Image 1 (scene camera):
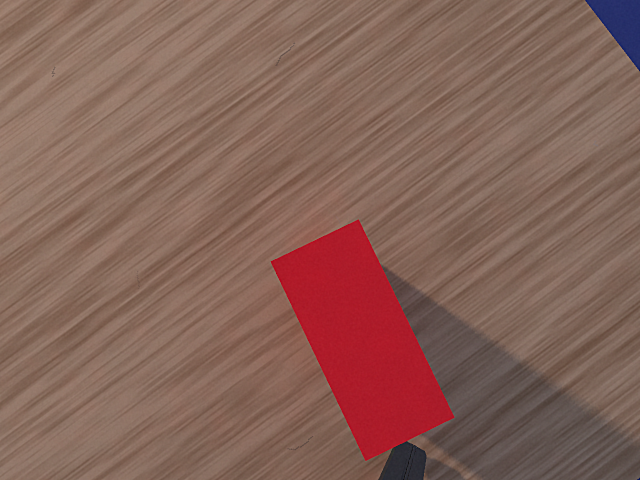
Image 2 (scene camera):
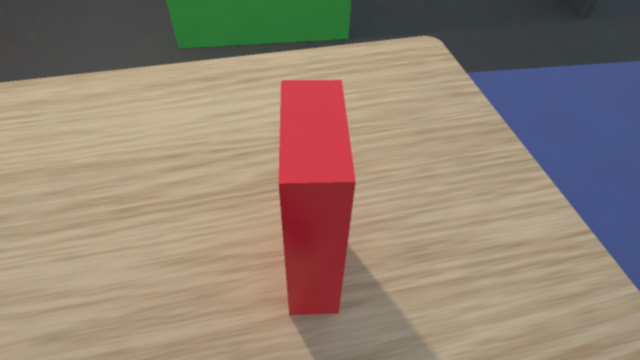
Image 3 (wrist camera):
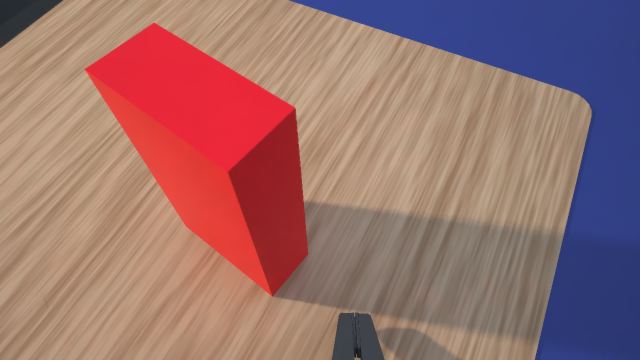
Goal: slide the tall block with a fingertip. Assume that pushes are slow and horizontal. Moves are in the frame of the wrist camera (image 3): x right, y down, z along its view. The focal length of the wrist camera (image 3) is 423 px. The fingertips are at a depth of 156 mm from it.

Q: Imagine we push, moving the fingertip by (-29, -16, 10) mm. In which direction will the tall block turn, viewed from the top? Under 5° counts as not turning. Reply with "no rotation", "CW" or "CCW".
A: no rotation
